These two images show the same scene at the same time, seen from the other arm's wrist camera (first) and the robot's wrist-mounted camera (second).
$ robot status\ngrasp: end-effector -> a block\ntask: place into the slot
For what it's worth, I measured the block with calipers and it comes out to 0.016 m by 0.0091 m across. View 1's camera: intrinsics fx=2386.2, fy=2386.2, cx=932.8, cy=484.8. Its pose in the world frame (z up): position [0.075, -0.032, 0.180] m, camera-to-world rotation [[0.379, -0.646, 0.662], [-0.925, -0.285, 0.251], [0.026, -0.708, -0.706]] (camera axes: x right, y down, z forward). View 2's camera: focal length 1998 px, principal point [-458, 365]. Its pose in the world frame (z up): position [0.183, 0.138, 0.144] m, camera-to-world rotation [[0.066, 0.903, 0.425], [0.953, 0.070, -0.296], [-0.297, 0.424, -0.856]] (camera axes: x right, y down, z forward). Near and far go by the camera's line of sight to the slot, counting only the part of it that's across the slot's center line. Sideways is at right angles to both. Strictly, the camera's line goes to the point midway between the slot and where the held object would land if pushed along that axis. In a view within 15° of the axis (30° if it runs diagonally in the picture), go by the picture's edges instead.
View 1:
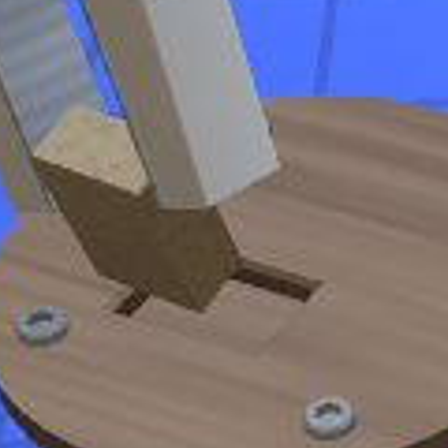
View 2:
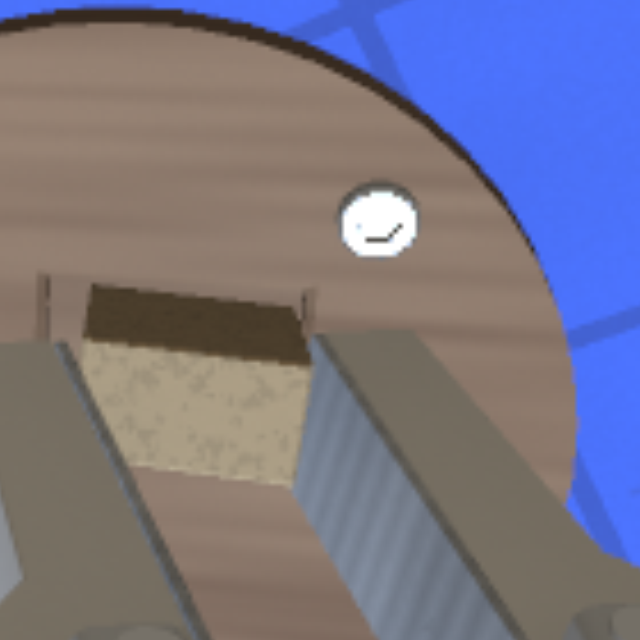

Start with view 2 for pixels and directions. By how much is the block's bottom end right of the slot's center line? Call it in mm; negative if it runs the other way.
1.1

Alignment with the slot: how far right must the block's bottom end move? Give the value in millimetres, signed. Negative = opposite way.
-1.1

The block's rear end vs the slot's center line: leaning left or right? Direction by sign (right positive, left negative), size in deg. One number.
1

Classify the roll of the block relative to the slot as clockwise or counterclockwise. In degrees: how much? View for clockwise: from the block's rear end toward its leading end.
4° clockwise

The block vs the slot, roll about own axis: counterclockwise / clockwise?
clockwise

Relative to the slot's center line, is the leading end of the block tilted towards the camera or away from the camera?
away

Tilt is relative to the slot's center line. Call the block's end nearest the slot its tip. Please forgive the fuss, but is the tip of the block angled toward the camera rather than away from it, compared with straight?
No

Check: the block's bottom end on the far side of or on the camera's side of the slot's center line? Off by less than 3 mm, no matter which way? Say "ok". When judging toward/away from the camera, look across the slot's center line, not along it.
camera's side

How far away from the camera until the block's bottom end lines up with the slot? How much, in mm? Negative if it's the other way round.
5.0

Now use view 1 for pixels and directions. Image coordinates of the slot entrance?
[213, 296]

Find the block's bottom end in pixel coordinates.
[171, 269]

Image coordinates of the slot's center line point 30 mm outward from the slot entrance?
[167, 105]

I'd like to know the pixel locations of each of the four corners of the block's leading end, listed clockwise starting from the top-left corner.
[142, 224], [244, 261], [202, 315], [99, 276]

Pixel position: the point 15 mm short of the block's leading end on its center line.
[128, 191]

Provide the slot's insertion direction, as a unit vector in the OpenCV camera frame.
[-0.03, 0.71, 0.71]

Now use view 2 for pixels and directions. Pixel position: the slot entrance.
[168, 361]

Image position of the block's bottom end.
[183, 348]

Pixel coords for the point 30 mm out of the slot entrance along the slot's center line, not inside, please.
[157, 530]

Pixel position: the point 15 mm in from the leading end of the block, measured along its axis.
[186, 387]

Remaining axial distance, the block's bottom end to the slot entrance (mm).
8.0 mm

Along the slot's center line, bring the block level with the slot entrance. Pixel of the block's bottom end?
[185, 310]

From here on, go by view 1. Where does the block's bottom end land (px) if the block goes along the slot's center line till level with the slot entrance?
[184, 317]
